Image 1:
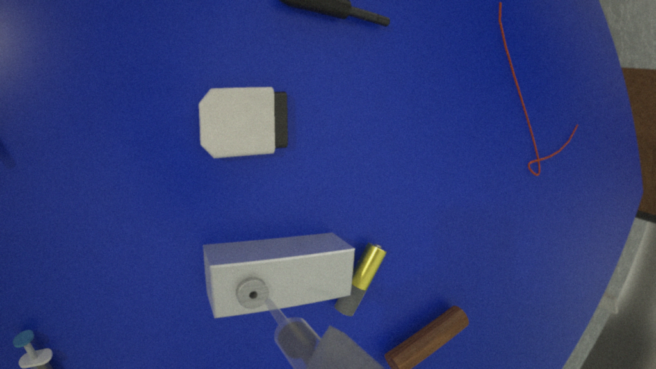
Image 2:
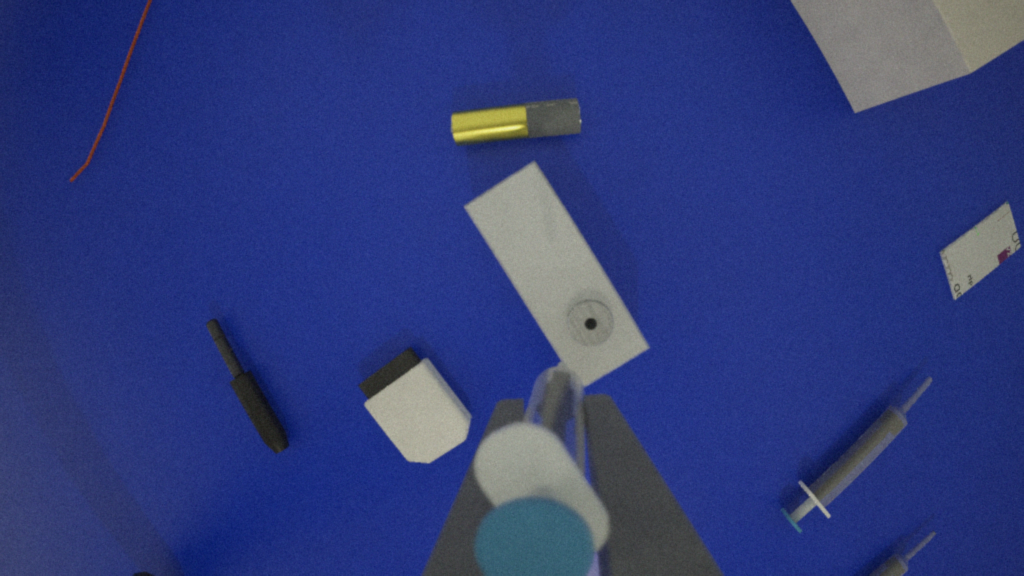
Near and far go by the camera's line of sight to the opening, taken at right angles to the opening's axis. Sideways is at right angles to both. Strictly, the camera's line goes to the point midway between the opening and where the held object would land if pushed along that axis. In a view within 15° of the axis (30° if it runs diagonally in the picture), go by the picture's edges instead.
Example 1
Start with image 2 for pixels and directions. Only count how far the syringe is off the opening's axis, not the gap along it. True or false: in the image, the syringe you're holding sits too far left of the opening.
True
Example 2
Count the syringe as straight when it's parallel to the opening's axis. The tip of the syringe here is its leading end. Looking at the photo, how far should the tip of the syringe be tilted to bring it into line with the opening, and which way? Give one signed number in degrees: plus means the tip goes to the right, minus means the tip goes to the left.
-3°
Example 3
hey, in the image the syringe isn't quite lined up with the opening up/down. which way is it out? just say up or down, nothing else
down
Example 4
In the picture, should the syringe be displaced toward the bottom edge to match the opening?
No
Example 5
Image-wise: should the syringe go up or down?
Up
